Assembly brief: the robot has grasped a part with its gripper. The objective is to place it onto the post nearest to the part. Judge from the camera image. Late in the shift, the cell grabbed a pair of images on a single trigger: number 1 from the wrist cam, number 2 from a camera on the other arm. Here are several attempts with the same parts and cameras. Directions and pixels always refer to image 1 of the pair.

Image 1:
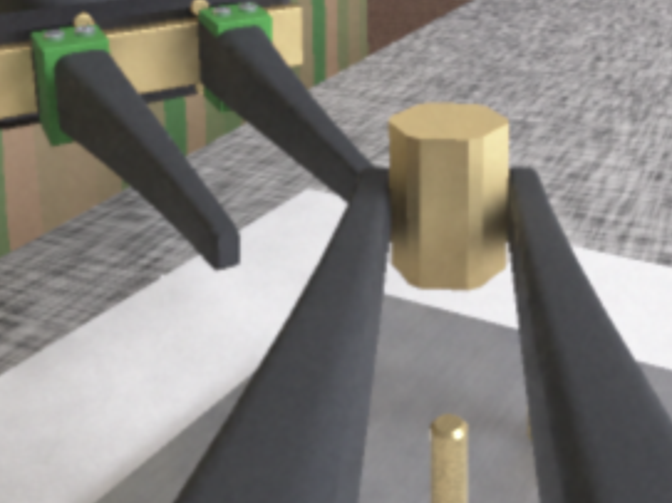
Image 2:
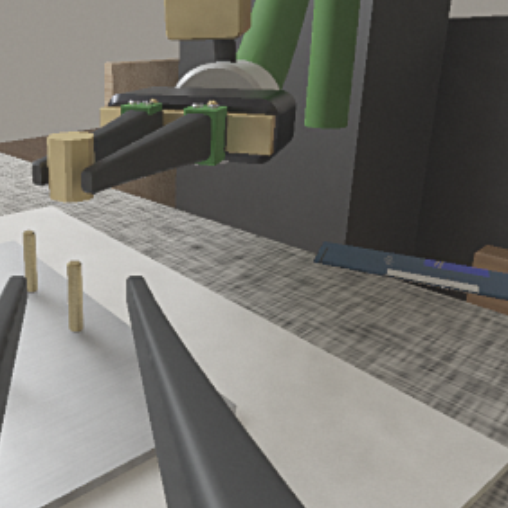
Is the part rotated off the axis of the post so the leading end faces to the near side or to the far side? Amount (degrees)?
0°
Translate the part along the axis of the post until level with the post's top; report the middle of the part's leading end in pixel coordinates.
(448, 423)

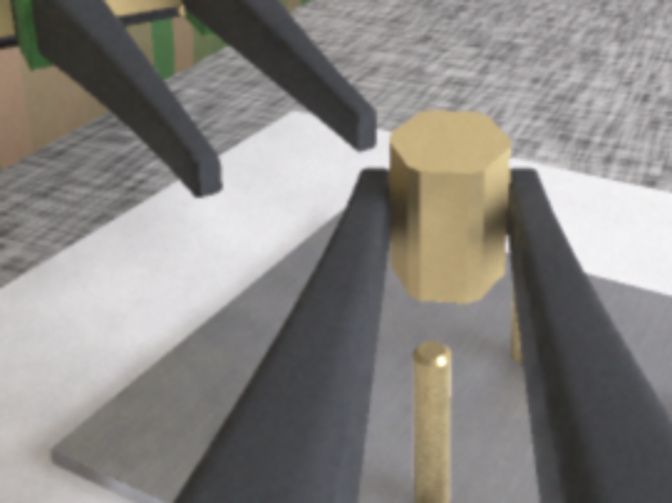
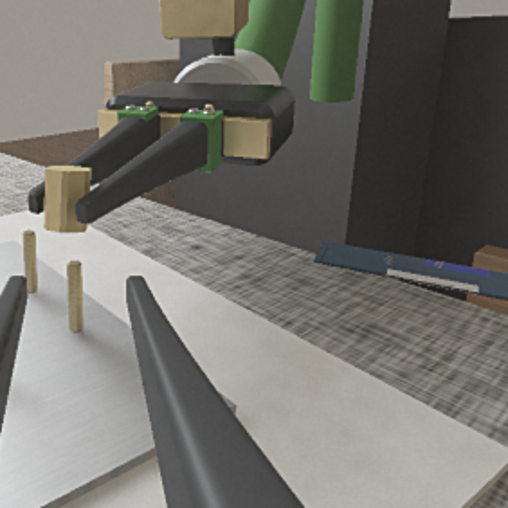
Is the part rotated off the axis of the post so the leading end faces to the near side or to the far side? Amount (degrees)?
far side, 8°
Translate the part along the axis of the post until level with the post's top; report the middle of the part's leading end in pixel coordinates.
(447, 344)

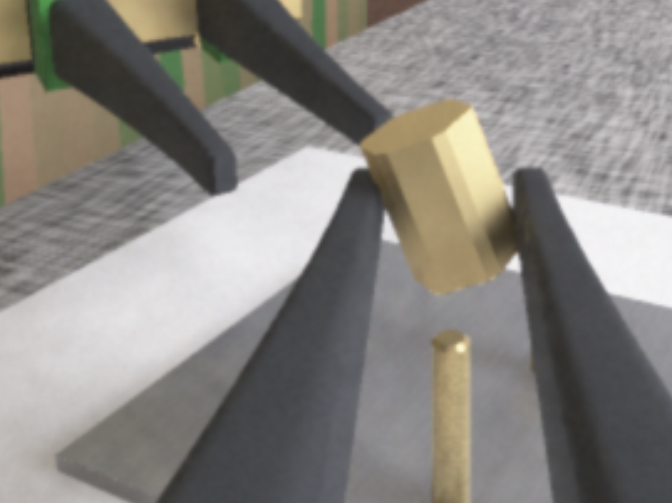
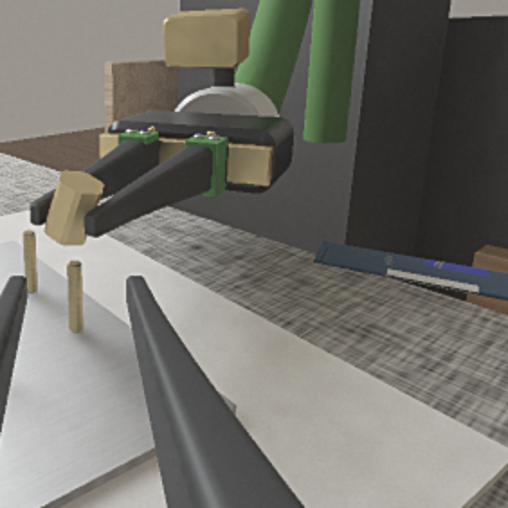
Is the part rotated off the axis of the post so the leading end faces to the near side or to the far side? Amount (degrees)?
0°
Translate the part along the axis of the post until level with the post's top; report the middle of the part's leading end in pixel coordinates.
(469, 332)
